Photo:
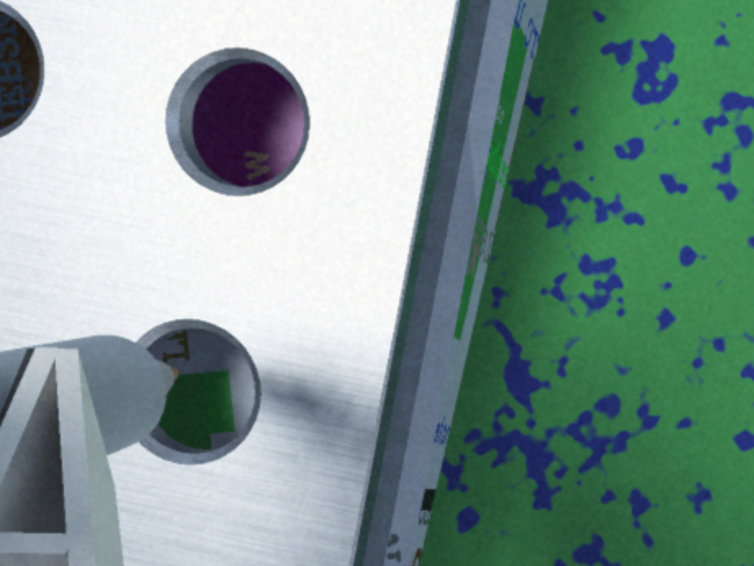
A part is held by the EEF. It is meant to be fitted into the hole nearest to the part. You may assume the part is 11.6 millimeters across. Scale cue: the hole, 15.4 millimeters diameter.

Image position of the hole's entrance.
x=188, y=391

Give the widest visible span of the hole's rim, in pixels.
127

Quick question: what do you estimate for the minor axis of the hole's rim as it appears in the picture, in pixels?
123

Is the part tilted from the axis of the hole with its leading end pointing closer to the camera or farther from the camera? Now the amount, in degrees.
8° farther

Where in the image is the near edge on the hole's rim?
x=249, y=379

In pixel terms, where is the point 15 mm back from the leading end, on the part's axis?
x=135, y=384

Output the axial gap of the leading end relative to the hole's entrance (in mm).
8.0

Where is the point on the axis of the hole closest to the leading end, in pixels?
x=161, y=398

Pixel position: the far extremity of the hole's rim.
x=128, y=404

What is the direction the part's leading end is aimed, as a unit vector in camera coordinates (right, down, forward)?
[-0.08, -0.05, 1.00]

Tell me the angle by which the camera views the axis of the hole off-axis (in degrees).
23

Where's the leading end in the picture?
x=173, y=373

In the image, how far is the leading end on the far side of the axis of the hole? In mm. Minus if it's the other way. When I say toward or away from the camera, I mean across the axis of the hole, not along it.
-2.0

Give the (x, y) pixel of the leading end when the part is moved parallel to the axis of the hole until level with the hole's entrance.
x=200, y=367

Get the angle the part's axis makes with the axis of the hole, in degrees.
8
